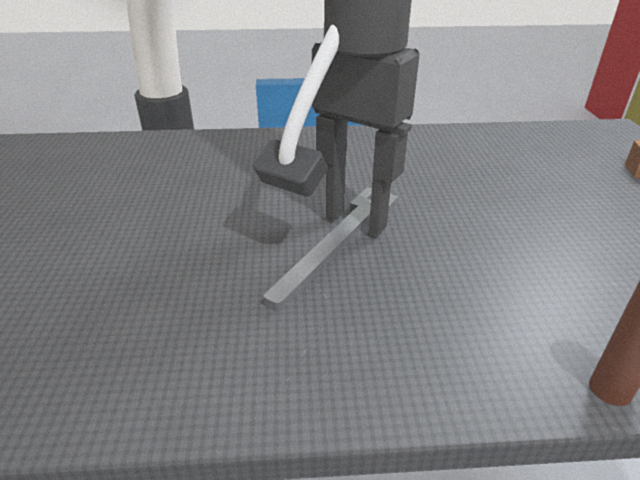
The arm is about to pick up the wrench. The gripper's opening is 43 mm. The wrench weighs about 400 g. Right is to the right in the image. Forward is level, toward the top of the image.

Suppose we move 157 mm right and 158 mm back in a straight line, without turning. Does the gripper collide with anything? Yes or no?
Yes
